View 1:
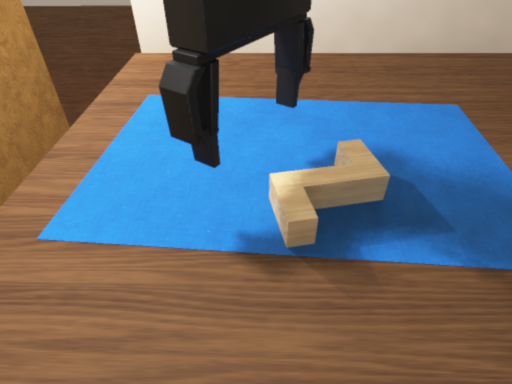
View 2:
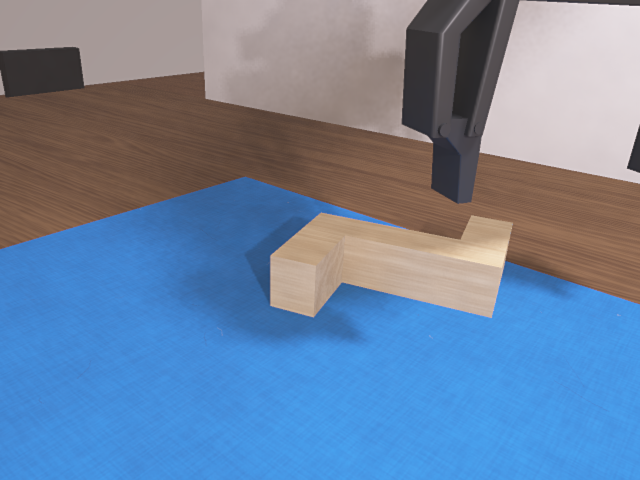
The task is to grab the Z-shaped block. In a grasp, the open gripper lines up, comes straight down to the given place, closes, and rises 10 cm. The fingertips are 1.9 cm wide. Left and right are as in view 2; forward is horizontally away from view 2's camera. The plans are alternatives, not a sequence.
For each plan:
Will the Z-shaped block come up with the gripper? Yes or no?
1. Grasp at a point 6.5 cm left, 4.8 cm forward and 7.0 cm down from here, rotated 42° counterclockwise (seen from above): Yes
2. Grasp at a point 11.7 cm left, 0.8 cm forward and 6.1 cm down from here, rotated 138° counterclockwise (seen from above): Yes
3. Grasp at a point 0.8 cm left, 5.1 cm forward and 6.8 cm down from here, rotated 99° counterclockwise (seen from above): Yes
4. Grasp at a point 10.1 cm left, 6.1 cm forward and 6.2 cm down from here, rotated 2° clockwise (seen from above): No
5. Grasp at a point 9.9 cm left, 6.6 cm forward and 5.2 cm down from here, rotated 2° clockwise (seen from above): No
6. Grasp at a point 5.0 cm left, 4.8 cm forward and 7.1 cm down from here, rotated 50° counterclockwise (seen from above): Yes
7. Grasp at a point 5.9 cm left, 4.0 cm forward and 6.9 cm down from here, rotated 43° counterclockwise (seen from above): Yes
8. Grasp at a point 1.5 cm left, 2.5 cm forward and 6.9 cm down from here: No
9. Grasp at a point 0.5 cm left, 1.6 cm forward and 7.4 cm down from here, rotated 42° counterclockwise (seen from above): No
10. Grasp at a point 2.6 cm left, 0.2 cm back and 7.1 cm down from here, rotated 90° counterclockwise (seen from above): No
